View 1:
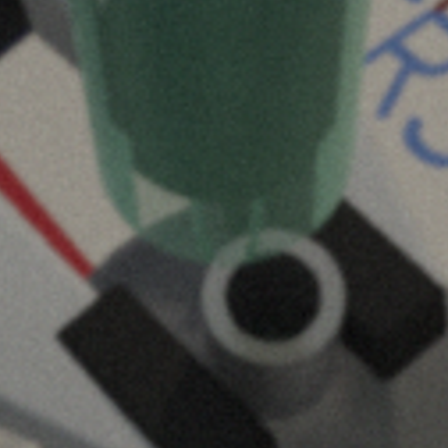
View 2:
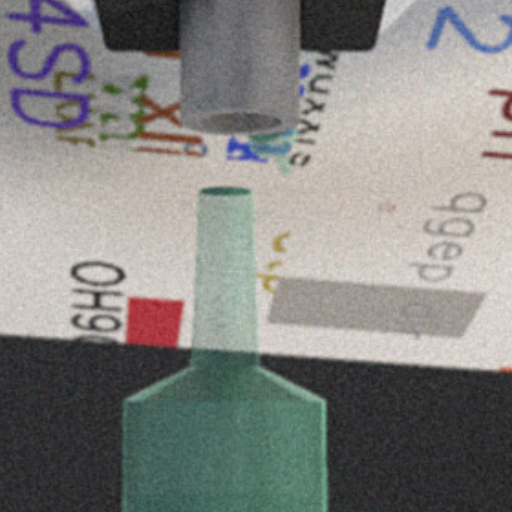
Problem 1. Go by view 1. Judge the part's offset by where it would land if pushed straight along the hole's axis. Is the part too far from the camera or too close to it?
Too far from the camera, by 2.0 mm.

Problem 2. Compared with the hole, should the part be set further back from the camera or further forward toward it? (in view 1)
Further forward

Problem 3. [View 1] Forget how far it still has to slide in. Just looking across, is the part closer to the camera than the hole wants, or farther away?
farther away

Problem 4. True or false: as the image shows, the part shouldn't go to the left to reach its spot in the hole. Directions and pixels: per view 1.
True
